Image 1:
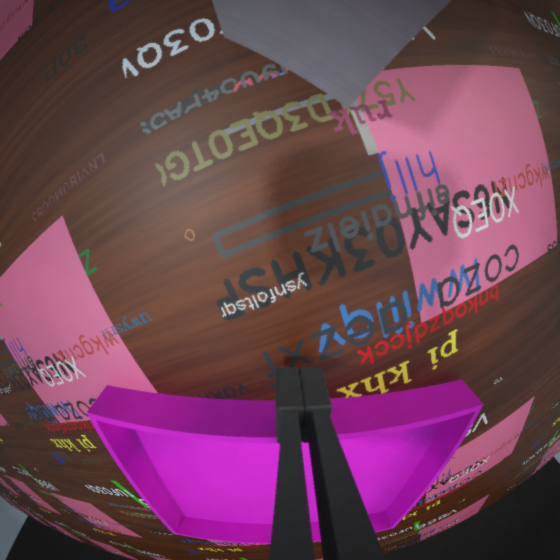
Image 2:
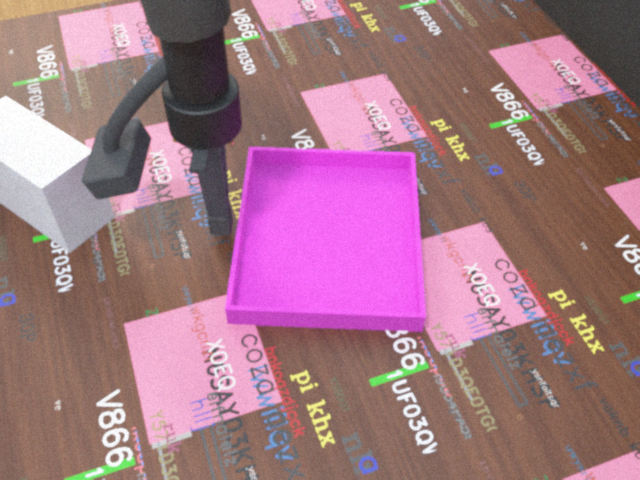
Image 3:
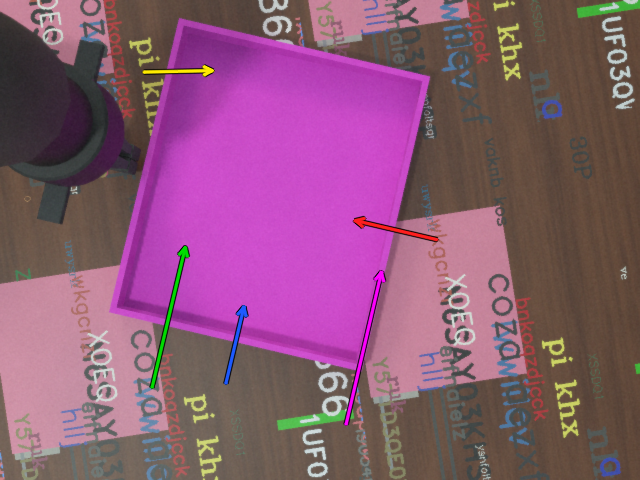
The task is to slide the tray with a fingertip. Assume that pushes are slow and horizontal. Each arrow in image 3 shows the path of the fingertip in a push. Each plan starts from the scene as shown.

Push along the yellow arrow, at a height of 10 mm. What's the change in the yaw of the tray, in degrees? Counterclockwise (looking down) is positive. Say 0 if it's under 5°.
-12

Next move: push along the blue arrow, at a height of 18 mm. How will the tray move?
It slides along with almost no turn.

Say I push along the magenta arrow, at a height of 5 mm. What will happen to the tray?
It slides, and turns counterclockwise by about 20° (seen from above).
